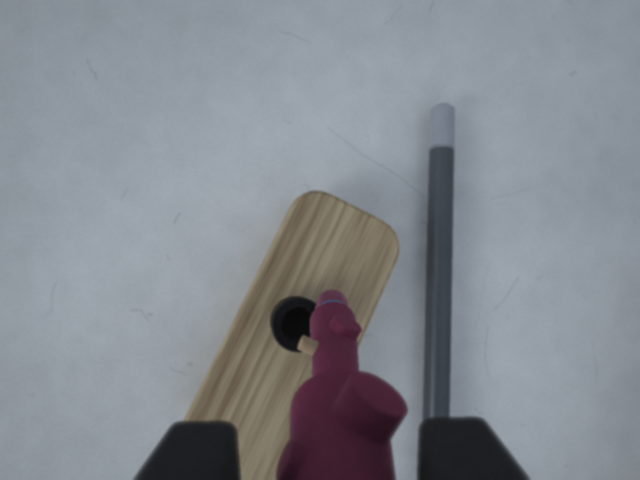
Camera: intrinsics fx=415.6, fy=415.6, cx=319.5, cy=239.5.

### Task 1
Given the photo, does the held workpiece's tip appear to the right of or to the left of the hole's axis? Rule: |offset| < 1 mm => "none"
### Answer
right
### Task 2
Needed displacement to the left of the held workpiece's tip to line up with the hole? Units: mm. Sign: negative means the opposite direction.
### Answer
6.9
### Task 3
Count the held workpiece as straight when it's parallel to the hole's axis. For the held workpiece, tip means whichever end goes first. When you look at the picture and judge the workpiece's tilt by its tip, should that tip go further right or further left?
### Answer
The tip should go further left.
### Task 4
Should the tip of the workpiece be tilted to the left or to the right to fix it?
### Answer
The tip should be tilted to the left.
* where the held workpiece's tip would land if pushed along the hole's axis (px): (327,303)
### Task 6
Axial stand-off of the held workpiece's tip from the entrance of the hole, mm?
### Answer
Can't tell exactly from nearly end-on: probably 0 to 8 mm. A side view would settle it.
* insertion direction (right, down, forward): [-0.15, 0.11, 0.98]
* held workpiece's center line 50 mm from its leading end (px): (342,474)
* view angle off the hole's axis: 8°
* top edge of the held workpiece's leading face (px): (331,288)
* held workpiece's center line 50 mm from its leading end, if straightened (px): (412,325)
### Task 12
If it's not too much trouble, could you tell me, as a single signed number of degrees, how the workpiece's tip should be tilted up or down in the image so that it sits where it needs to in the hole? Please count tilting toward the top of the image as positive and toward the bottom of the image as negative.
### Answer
-19°
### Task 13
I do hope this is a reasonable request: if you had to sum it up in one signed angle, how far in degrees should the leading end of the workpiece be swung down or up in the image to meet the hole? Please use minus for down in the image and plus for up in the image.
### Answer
-19°
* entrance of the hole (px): (298,324)
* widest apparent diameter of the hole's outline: 36 px
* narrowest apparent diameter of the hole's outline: 34 px
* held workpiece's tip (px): (331,304)
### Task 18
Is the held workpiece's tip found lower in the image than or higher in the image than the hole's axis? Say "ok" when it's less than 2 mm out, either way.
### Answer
higher
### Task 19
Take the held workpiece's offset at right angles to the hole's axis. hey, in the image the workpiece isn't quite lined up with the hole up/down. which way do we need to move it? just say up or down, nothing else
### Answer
down
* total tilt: 21°
